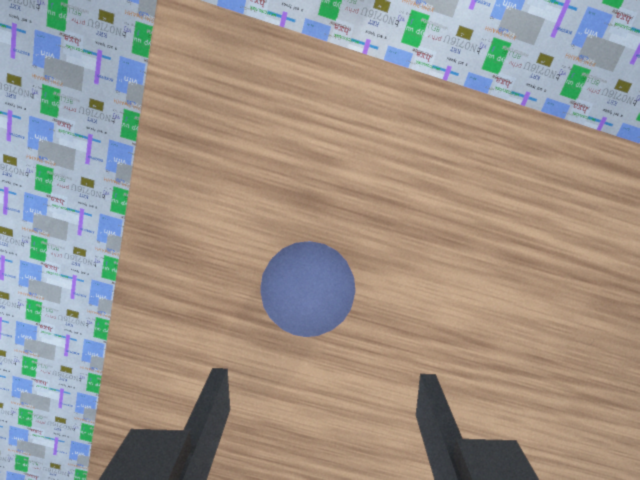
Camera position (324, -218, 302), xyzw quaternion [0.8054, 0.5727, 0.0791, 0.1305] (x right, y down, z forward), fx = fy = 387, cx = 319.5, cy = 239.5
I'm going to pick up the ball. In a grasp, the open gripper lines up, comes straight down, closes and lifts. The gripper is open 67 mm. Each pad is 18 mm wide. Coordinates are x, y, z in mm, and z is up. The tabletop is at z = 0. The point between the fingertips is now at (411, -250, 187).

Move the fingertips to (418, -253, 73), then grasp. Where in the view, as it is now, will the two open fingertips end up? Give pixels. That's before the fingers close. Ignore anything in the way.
(272, 279) and (376, 282)

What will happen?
The fingers miss it, and close on air.
